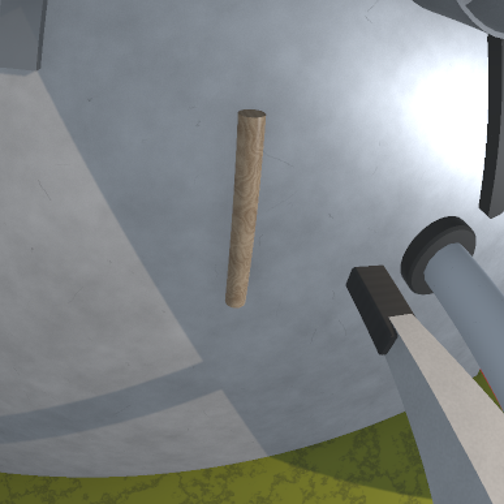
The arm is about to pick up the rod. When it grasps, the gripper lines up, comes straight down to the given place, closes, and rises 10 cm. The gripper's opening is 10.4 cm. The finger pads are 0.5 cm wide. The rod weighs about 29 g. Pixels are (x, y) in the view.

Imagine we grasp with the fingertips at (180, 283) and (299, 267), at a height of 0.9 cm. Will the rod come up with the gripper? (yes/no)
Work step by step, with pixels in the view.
Way in: clear.
The fingers overlap it by 1.0 cm from their tips.
Width at the pads: 1.8 cm
Once gripped, the pads press on it about 5° from head-on.
Weight: about 29 g
Center of mass: (243, 222), 5.6 cm horizontally from the middle of where it's gripped
The pads can hold that.
Answer: yes
